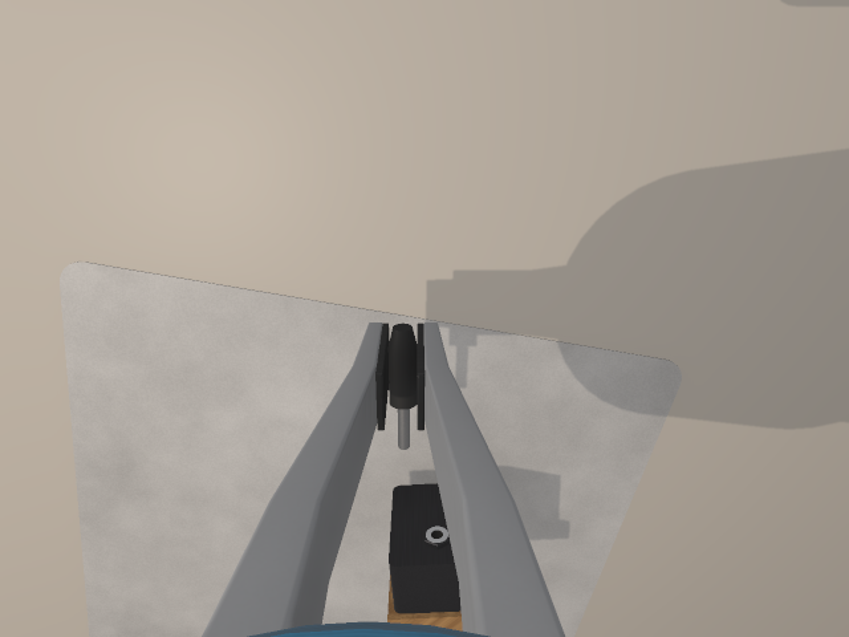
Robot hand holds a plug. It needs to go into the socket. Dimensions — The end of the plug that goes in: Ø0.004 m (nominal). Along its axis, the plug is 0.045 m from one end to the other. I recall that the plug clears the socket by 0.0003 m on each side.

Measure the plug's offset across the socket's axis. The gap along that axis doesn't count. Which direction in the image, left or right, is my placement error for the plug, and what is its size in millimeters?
Left, 9.3 mm
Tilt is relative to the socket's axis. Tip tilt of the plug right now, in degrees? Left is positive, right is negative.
+4°
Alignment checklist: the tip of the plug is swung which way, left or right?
left
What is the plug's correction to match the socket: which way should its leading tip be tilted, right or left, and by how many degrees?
Right, 4 degrees
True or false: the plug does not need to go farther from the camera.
False
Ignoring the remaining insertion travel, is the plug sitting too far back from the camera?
No.
